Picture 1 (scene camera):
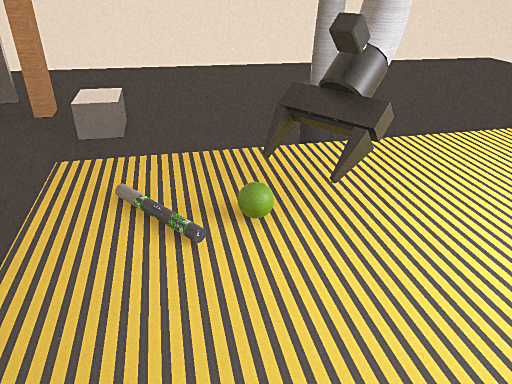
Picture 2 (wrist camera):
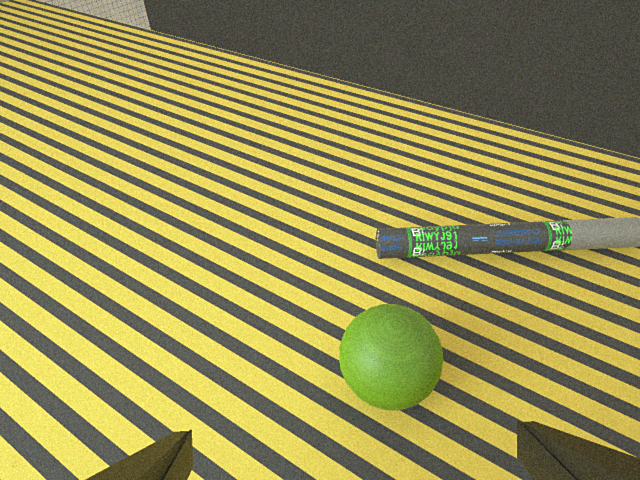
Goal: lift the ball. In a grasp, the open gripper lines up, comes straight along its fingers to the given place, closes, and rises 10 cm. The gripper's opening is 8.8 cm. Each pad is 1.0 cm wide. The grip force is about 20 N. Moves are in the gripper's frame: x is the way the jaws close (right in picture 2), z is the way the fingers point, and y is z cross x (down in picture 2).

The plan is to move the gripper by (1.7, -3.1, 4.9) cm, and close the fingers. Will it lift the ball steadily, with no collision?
No

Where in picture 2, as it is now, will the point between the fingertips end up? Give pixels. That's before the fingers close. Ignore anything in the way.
(388, 295)

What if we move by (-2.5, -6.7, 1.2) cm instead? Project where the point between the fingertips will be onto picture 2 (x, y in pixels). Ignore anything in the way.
(260, 199)

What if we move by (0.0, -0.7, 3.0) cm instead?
(346, 378)

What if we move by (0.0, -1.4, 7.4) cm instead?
(339, 324)

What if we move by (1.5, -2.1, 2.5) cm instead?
(394, 338)
